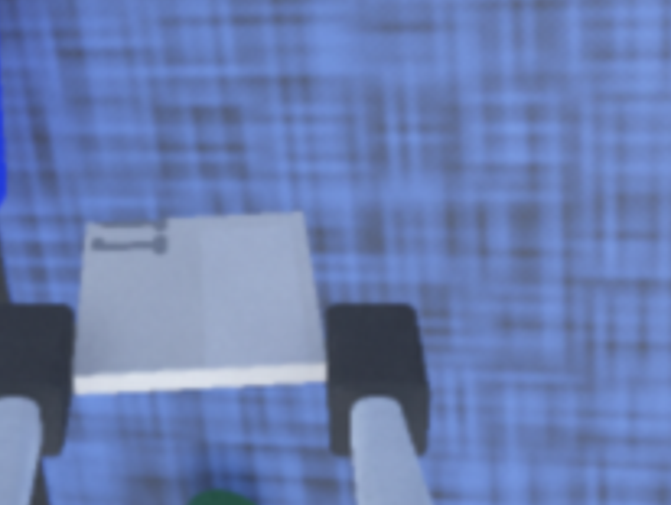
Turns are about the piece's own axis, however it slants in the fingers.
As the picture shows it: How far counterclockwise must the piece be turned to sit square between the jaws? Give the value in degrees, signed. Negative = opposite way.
-2
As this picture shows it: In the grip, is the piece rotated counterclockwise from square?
Yes
